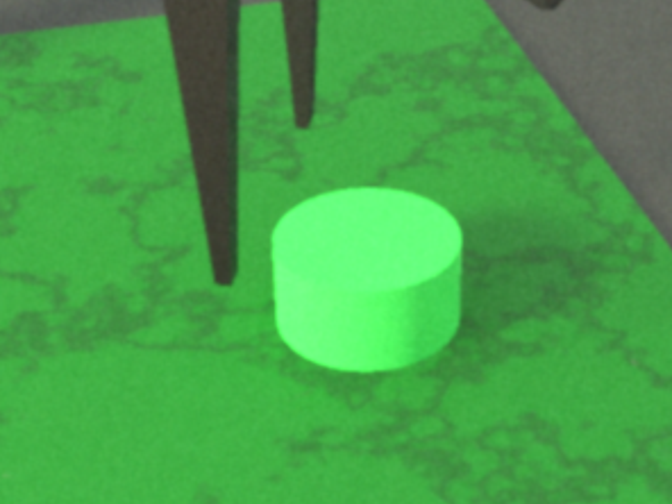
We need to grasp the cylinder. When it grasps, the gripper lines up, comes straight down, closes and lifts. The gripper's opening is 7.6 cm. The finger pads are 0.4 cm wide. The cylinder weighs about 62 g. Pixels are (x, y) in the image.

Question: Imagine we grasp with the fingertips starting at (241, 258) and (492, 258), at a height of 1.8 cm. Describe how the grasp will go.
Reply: It's held firmly, and lifts cleanly.
